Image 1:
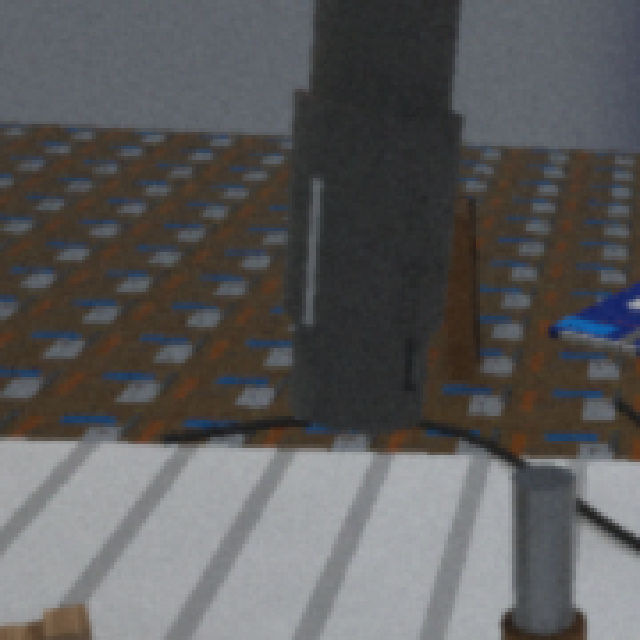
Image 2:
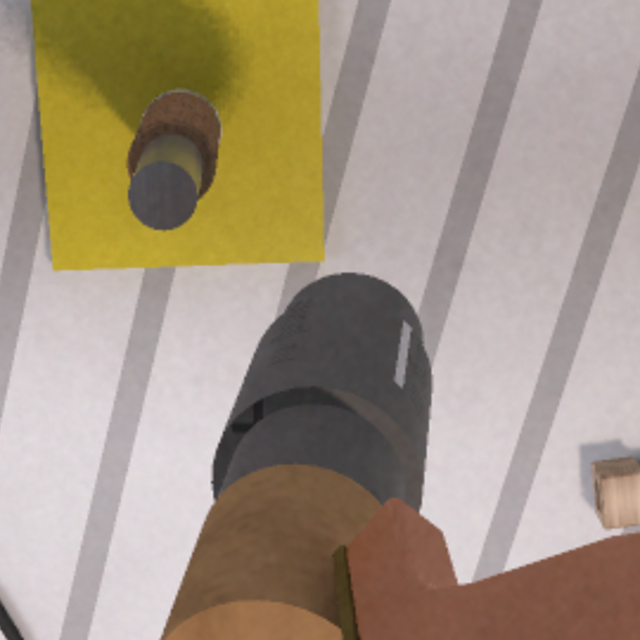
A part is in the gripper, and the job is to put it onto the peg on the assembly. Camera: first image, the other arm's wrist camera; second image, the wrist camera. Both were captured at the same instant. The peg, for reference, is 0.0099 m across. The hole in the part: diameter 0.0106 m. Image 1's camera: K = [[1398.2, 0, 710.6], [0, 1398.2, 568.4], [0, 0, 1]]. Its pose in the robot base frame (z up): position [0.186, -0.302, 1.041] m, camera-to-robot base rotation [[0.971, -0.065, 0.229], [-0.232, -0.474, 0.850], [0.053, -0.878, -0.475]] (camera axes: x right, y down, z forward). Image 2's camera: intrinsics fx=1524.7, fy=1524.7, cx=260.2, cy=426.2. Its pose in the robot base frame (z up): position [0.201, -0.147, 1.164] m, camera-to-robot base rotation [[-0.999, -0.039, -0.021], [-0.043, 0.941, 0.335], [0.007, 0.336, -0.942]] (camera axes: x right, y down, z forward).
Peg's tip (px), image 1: (543, 477)
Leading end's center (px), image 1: (355, 412)
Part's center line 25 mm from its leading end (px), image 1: (368, 258)
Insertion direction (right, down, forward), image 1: [-0.05, 0.88, 0.47]
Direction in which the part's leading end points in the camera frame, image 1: [-0.17, 0.91, 0.37]
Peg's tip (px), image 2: (162, 196)
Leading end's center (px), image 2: (350, 341)
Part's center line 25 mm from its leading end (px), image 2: (334, 408)
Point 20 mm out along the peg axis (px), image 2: (154, 226)
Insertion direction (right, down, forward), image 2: [-0.01, -0.34, 0.94]
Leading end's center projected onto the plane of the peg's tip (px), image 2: (348, 333)
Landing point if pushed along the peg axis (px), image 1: (357, 436)

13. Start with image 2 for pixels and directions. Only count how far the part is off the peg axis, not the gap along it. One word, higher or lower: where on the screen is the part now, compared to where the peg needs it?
lower

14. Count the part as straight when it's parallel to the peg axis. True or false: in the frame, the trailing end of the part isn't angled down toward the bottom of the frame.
False

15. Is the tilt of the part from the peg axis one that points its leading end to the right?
Yes

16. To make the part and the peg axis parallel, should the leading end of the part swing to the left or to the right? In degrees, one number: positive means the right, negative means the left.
-8
